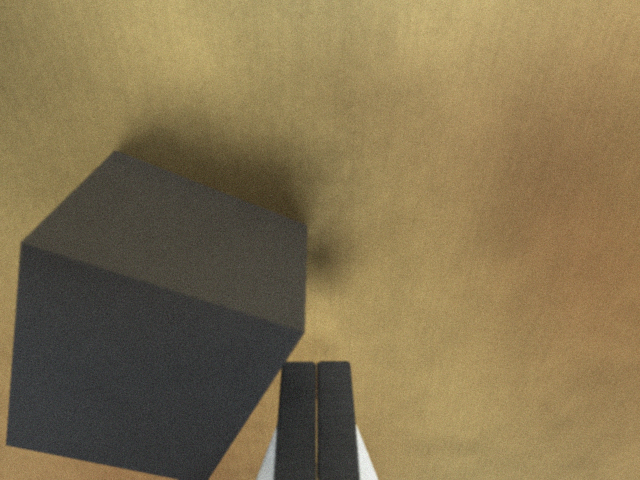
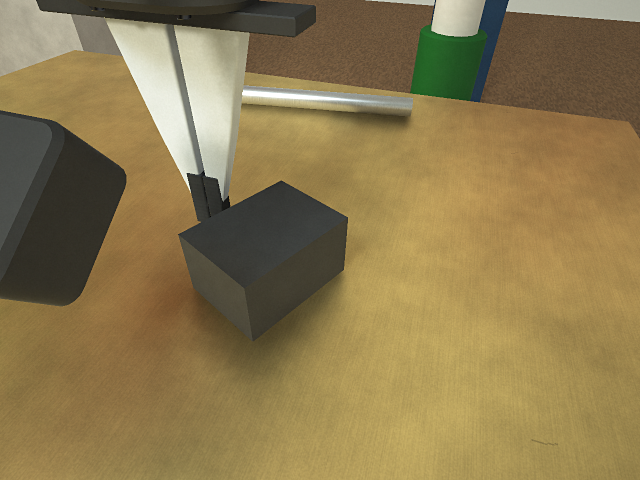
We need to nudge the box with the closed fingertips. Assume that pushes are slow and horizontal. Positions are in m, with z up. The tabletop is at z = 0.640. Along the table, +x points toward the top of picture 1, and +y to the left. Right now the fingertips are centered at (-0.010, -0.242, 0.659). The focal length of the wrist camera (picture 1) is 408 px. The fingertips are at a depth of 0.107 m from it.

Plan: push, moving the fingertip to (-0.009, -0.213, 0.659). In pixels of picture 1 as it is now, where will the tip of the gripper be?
(203, 368)

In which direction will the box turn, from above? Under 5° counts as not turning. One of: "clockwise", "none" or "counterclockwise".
clockwise

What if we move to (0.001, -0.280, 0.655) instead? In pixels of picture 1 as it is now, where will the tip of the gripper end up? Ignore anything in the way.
(464, 327)
